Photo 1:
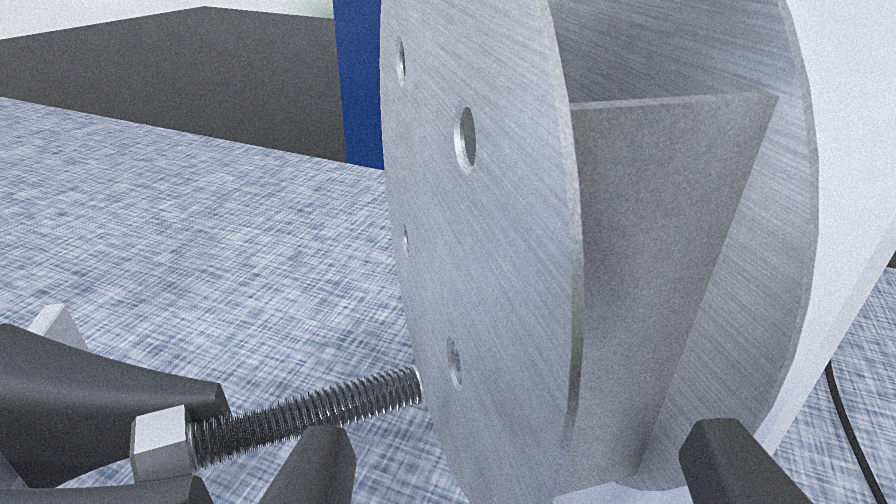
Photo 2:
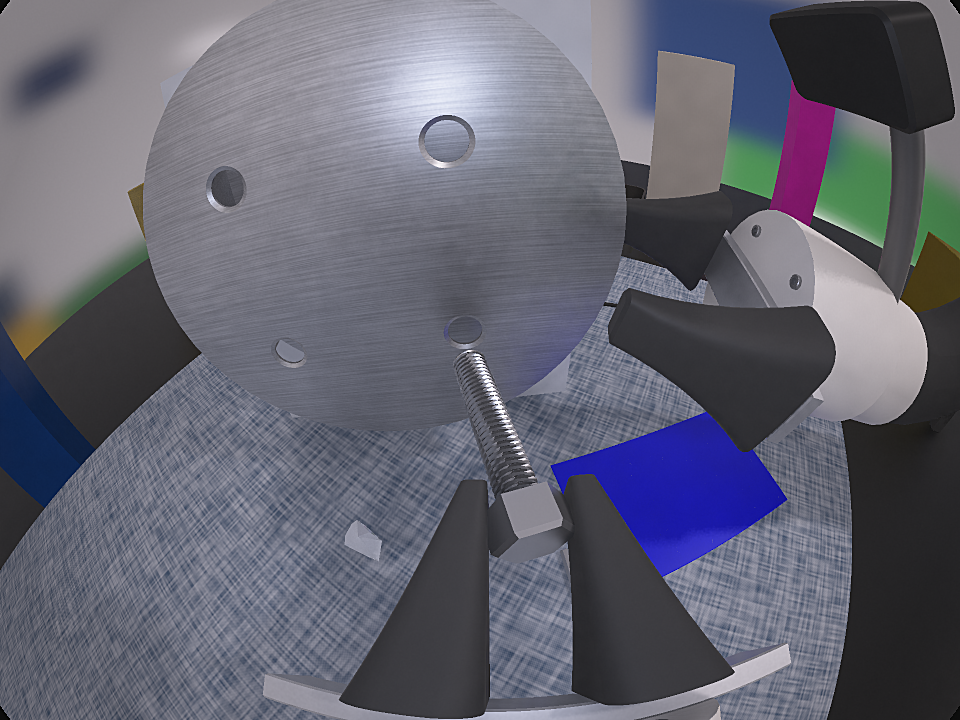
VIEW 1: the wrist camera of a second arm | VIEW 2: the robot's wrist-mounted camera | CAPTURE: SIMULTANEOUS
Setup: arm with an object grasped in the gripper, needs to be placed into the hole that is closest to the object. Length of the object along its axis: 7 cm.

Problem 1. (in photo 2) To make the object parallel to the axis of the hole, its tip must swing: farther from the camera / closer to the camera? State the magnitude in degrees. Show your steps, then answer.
If it were straight, the object would be seen about 42° from end-on
It's seen about 40° from end-on
Its tail end leans 42 - 40 = 2° closer to the camera, so its tip points farther from the camera
Final answer: closer, 2 deg
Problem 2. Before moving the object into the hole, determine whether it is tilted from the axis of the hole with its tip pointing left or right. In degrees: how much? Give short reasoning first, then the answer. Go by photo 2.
Tip at [469, 362]
50 mm back along its center line: [512, 480]
If it were straight, that would be at [483, 490]
The difference has a component of 30.1 px right
At about 3.88 px/mm, that's 30.1 / 3.88 = 7.8 mm
Its tail end leans asin(7.8 / 50) = 9° that way, so its tip points left
Final answer: left, 9 deg
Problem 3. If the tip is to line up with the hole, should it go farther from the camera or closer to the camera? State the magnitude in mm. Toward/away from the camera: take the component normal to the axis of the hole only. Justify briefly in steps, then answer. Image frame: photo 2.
Photo 2: tip at [469, 362], hole at [465, 332]
Photo 1: tip at [417, 383], hole at [454, 363]
Let g be the gap along the axis, d the offset away from photo 2's camera, and s the offset to the right in photo 2
s ≈ 0.2 mm
In photo 2 it looks 10.6 mm out along the axis: 0.61 g + 0.8 d = 10.6
In photo 1 it looks 11.3 mm out along the axis: 0.98 g + 0.16 d - 0.15 s = 11.3
Solving: g = 10.7 mm, d = 5.1 mm
Final answer: closer, 5.1 mm
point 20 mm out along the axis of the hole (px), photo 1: [384, 376]
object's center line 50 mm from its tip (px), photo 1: [229, 437]
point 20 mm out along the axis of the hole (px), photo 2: [469, 369]
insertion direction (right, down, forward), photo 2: [-0.09, -0.66, 0.75]
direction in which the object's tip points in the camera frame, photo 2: [-0.24, -0.60, 0.76]
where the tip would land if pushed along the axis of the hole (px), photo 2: [467, 343]
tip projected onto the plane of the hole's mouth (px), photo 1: [453, 376]
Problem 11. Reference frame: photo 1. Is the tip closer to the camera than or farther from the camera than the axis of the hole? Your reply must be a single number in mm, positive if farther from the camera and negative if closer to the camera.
3.6
